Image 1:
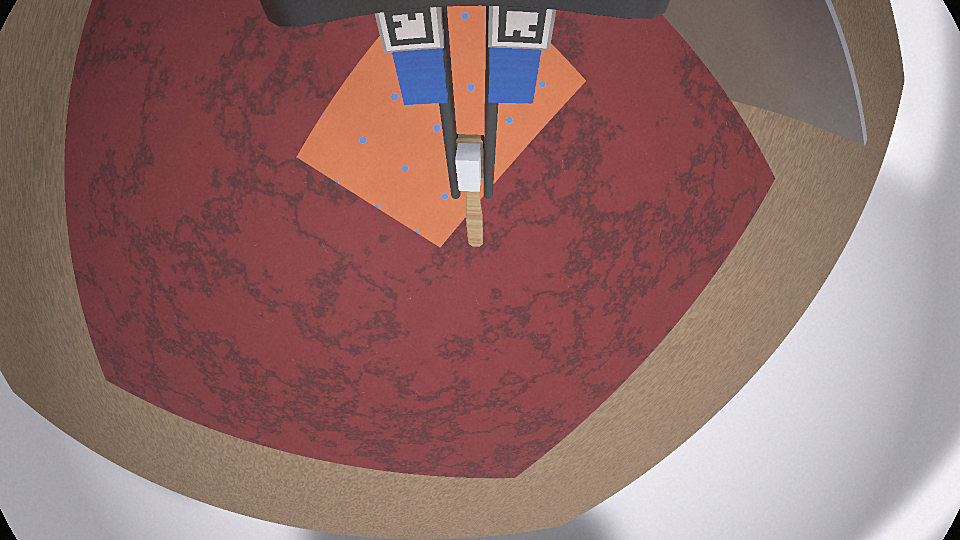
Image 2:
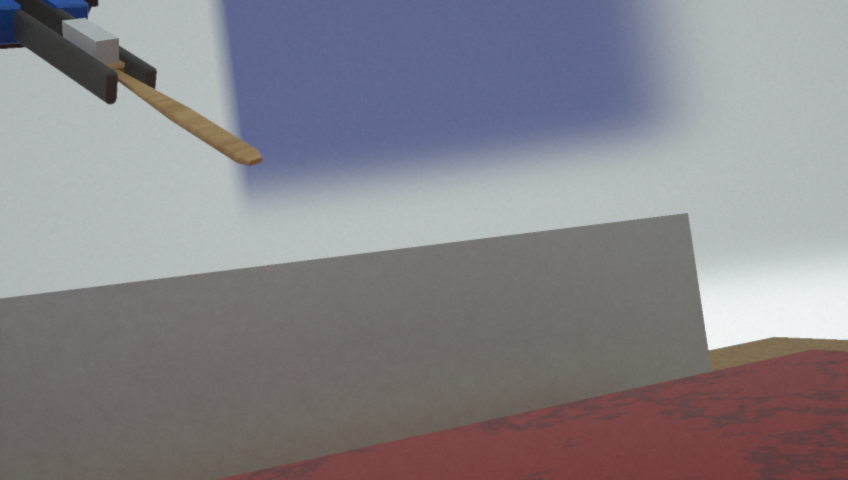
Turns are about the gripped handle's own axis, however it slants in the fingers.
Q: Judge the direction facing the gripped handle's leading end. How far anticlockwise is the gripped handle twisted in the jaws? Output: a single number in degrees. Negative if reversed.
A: 4.3

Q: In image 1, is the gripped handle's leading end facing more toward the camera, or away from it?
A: away
